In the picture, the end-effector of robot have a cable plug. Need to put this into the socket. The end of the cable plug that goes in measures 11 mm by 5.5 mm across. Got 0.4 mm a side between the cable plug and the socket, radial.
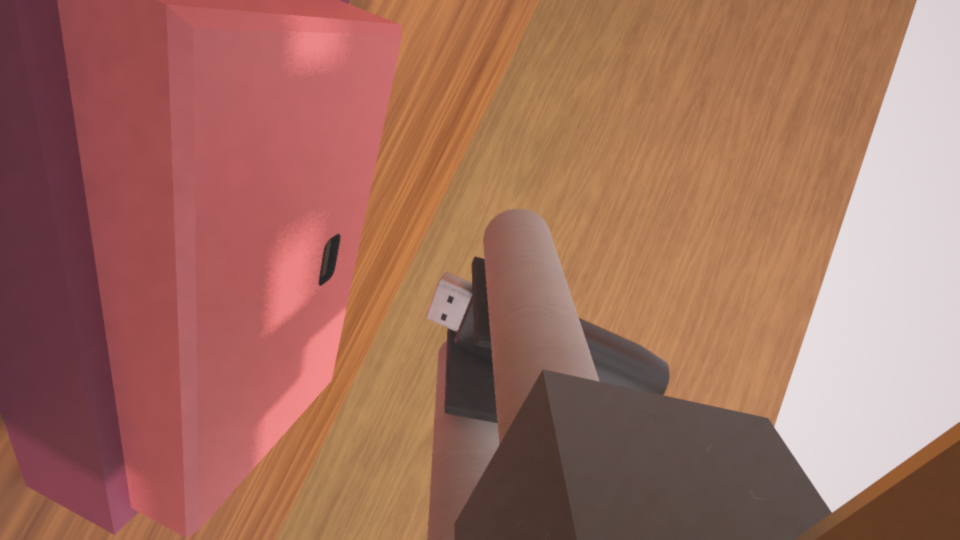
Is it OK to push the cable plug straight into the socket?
Not yet. Tilt the cable plug's rear end 2° toward the camera, pivoting on its tip. Shift the cable plug 0.26 cm down in the image and 0.34 cm toward the camera. Then push it straight in.
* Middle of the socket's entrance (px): x=329, y=260
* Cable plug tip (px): x=435, y=294
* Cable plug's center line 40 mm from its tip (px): x=612, y=374
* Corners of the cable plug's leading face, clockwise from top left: x=447, y=268, x=433, y=307, x=424, y=320, x=438, y=280
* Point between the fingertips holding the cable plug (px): x=488, y=299
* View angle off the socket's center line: 67°
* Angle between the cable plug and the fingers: 72°
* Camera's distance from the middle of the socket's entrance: 10.0 cm
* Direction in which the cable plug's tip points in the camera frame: [-0.91, -0.41, 0.06]
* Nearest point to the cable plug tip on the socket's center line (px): x=428, y=305
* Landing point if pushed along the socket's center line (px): x=340, y=251
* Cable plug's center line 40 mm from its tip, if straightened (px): x=613, y=375
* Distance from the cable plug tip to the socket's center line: 0.43 cm
